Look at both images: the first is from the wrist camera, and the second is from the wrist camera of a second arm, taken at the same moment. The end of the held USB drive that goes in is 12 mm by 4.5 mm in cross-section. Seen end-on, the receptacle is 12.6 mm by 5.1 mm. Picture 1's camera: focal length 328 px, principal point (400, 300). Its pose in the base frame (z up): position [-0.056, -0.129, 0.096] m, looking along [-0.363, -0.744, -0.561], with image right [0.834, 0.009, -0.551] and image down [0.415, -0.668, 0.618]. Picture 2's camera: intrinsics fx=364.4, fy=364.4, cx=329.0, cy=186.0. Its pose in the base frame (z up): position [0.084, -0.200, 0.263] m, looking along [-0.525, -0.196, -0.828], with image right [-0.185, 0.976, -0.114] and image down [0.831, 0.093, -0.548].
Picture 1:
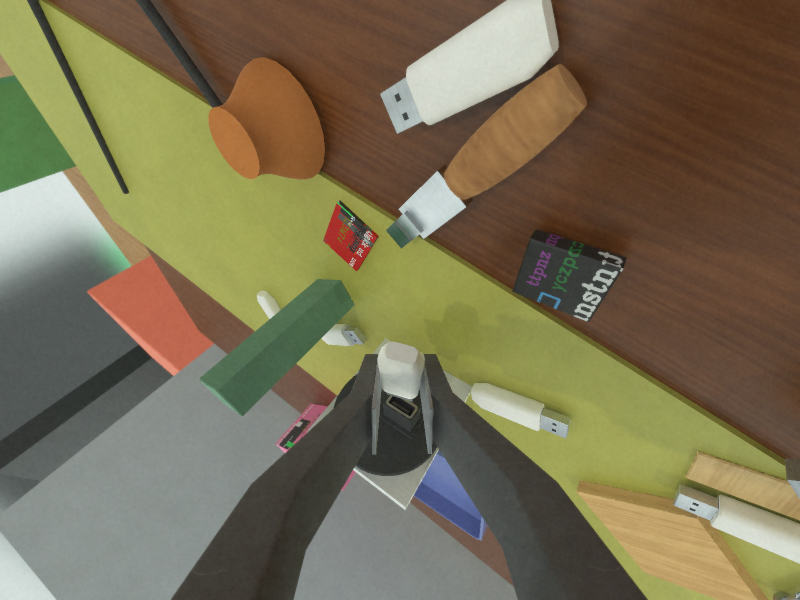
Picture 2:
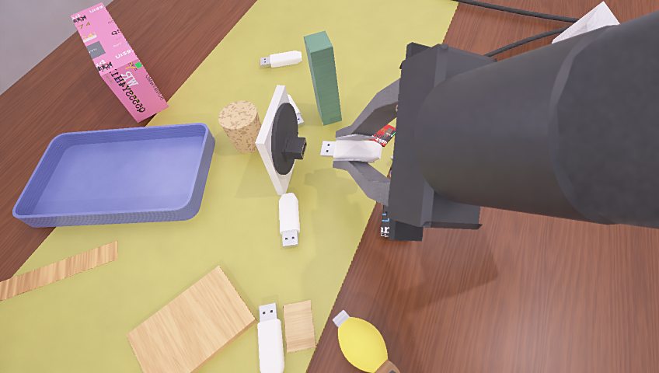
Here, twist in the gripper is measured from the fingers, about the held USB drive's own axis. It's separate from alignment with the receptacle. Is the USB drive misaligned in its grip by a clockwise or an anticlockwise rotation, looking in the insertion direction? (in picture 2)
Clockwise

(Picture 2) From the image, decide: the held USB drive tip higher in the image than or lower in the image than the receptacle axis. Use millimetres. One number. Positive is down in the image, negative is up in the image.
-1

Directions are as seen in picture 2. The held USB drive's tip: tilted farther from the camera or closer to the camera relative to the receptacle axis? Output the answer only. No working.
farther

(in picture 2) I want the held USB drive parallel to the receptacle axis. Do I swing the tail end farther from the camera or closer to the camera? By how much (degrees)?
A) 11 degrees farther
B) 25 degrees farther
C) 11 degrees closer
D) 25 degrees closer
A

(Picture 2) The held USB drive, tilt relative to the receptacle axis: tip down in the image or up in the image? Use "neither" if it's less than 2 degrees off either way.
neither

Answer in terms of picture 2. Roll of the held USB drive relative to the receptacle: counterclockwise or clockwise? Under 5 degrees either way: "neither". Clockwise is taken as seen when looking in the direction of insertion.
counterclockwise

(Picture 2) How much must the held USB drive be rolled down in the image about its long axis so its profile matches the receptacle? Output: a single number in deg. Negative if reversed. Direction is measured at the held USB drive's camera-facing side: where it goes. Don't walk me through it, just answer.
-17

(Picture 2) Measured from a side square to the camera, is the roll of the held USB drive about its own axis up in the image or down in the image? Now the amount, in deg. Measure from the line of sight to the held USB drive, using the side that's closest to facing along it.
Can't tell exactly from this view: somewhere between 42 degrees up and 11 degrees up. A closer look or another angle would help.

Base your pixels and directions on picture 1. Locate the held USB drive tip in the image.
(400, 393)

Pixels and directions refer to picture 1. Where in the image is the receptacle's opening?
(401, 405)

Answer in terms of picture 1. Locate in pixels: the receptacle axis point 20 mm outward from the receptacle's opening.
(402, 385)

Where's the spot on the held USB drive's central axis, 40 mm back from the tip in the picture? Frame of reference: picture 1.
(401, 360)

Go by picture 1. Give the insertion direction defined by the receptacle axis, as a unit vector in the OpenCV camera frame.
[-0.01, 0.67, 0.74]

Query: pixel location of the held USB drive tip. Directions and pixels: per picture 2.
(322, 148)

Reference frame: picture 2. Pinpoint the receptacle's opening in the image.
(304, 148)

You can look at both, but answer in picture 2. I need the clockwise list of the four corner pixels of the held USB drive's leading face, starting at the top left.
(322, 140), (324, 143), (321, 156), (319, 154)

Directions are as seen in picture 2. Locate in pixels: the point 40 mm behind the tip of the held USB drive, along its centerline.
(370, 151)

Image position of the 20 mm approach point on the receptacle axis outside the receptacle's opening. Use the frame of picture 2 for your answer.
(328, 150)

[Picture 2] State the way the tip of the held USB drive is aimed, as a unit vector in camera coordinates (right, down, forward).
[-0.92, -0.09, 0.38]

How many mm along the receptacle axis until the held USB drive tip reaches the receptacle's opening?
15 mm

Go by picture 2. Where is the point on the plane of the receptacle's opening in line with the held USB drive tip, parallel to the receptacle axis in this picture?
(303, 147)

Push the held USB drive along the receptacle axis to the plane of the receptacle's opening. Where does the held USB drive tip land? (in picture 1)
(400, 407)
